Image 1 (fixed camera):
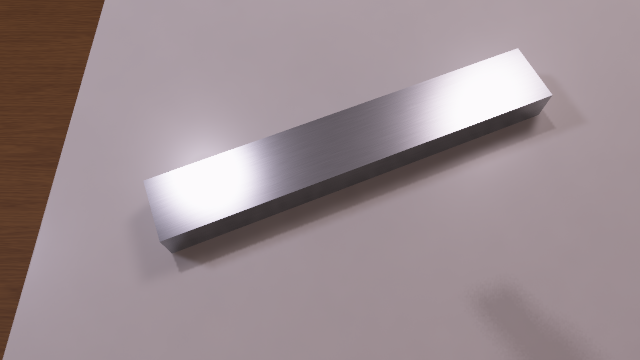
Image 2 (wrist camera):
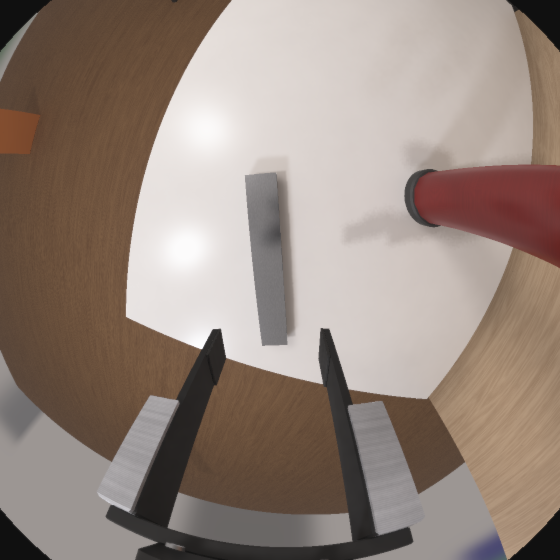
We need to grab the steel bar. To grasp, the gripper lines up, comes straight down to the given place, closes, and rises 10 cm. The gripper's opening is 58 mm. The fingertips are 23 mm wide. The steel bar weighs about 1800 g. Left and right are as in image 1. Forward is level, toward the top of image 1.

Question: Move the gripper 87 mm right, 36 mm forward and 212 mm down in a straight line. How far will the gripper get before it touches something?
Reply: About 199 mm
